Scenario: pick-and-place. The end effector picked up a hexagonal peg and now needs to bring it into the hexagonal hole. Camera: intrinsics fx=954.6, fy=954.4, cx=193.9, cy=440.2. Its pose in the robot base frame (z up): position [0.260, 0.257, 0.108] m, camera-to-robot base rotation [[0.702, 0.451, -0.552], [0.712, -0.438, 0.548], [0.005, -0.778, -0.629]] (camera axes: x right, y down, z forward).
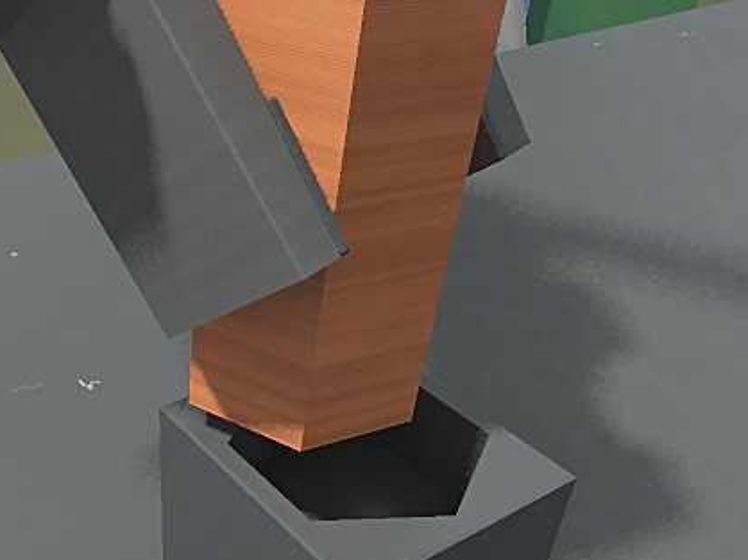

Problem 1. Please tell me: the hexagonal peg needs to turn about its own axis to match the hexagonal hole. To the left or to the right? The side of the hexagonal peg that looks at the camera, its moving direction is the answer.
left

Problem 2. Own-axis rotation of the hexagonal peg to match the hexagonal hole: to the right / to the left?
left

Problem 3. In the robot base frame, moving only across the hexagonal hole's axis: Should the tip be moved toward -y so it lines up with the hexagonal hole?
yes

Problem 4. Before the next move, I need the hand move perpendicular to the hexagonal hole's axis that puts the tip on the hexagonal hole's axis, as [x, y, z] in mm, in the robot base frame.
[11.3, -1.2, 0.0]

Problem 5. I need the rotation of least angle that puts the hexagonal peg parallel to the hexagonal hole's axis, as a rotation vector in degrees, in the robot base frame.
[2, -1, 0]

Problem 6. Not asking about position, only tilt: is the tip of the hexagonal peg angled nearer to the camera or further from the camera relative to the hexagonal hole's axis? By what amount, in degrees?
2 degrees nearer

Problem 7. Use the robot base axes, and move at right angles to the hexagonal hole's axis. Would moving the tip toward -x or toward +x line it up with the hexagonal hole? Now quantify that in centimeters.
1.13 cm +x

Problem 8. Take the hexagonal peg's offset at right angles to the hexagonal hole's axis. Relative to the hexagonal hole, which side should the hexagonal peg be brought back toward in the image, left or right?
Right

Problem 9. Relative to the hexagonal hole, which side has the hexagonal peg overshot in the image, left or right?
Left

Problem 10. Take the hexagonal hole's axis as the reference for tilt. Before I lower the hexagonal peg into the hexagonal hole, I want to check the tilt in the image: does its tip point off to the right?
No

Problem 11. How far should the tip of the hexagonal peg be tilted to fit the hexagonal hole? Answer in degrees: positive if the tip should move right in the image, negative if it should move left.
+2°

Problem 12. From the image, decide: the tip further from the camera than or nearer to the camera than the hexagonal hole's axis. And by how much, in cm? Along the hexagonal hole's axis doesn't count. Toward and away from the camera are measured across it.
0.75 cm further

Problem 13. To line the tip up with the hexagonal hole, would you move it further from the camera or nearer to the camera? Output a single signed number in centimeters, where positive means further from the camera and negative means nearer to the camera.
-0.75
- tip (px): (298, 376)
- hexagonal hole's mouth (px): (359, 439)
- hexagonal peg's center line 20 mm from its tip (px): (317, 236)
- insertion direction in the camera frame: [-0.01, 0.78, 0.63]
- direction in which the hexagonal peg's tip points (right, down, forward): [-0.04, 0.79, 0.61]
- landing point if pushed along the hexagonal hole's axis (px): (297, 397)
